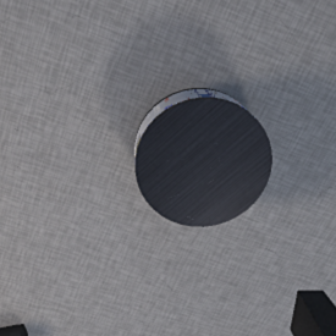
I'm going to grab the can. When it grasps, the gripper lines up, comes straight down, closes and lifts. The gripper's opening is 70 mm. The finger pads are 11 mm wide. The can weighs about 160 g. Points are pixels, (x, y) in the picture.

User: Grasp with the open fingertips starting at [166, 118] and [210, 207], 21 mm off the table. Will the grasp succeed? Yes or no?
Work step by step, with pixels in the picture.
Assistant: Way in: a finger hits the can at [175, 120].
Answer: No
